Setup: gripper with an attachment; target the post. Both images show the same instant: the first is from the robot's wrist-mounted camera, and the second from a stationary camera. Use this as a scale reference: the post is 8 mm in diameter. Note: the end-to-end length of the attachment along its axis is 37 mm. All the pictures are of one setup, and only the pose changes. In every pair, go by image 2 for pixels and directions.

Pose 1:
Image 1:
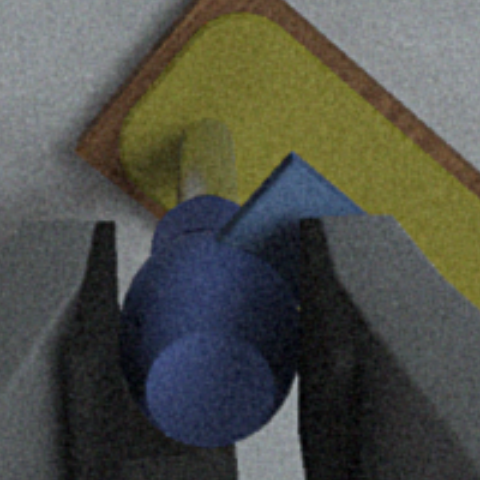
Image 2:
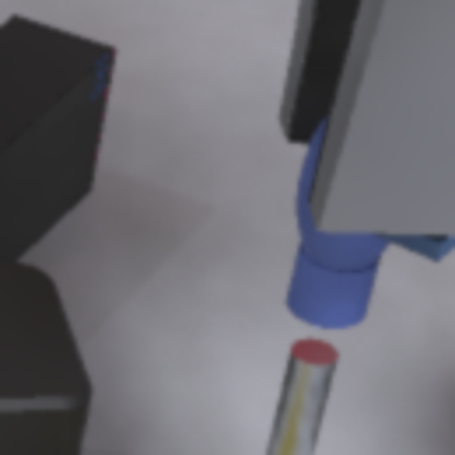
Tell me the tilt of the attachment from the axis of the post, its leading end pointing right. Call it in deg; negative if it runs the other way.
0

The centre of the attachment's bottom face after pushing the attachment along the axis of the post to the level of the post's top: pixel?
(314, 351)

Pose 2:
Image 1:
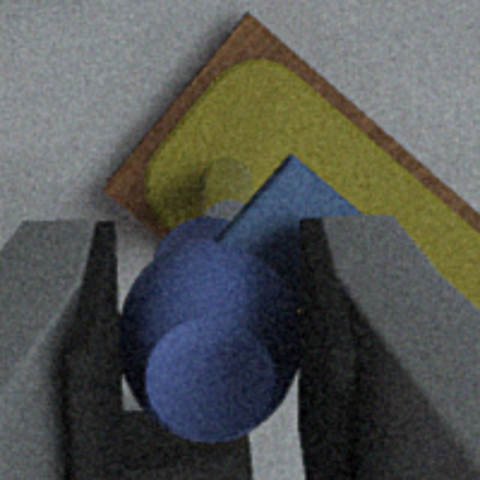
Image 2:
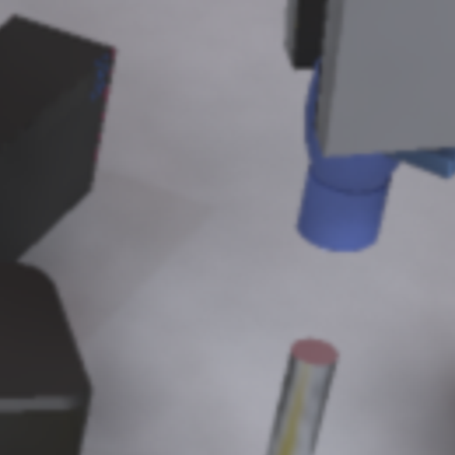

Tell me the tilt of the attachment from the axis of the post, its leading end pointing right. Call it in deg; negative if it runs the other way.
1

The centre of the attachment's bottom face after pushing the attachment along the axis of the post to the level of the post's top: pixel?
(310, 341)

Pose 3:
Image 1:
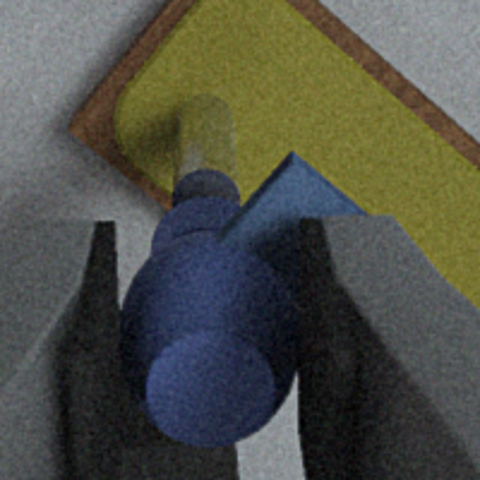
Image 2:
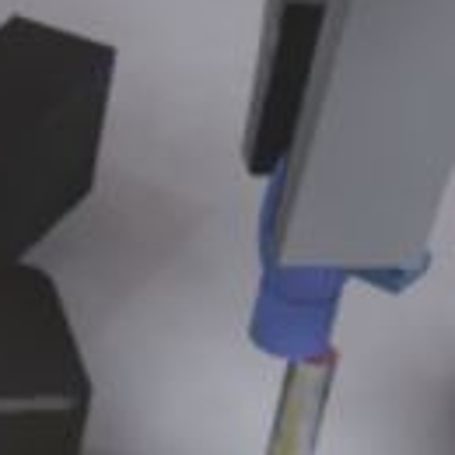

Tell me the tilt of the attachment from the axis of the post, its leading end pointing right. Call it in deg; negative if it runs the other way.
0

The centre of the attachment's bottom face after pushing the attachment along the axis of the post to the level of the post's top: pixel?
(285, 351)

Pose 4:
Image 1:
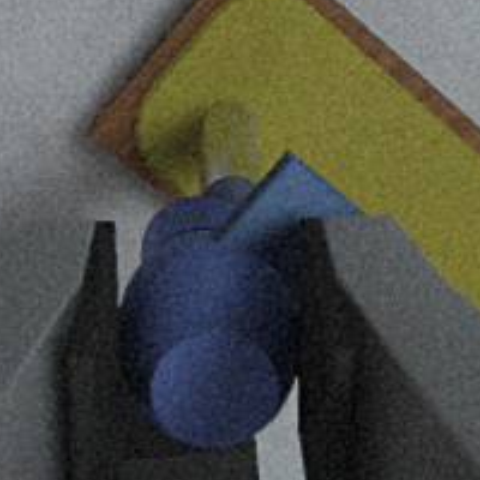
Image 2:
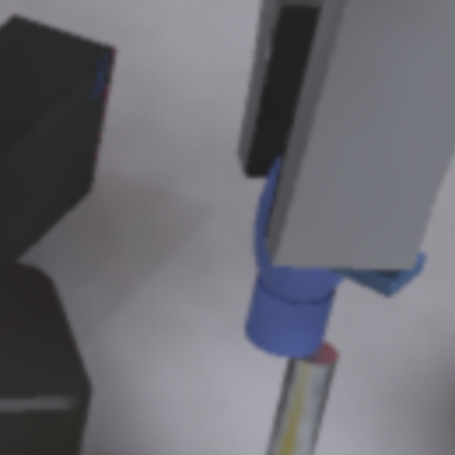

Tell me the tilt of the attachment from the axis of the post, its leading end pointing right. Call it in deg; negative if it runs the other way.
0

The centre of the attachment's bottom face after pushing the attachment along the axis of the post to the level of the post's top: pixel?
(282, 337)

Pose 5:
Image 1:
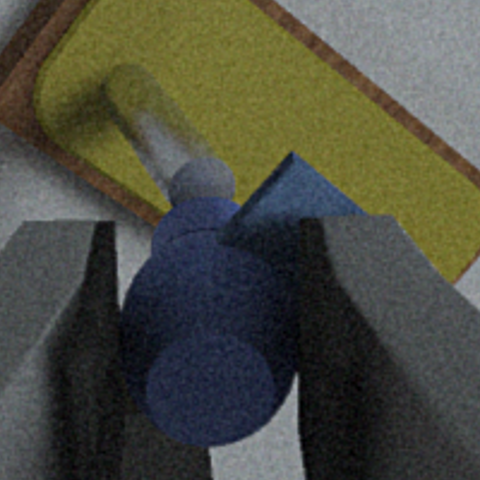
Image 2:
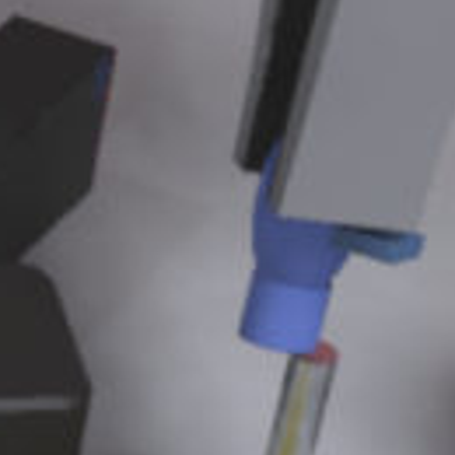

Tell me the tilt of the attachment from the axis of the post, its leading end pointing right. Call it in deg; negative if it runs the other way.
0

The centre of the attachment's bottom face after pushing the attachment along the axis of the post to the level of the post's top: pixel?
(274, 350)

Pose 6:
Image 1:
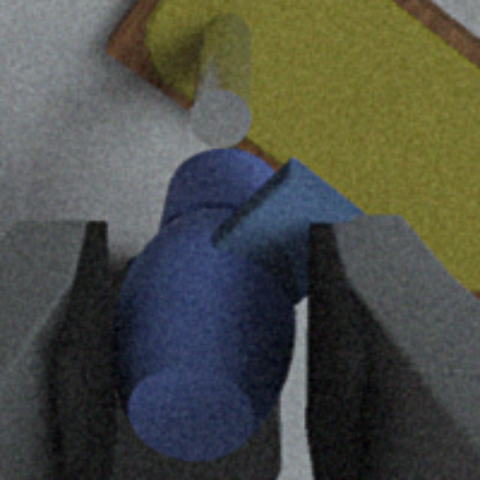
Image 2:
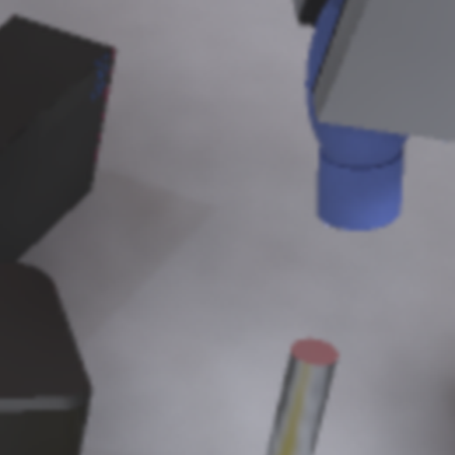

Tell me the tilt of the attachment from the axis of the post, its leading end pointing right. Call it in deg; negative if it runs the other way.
10

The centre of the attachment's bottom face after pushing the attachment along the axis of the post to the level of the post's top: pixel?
(322, 357)
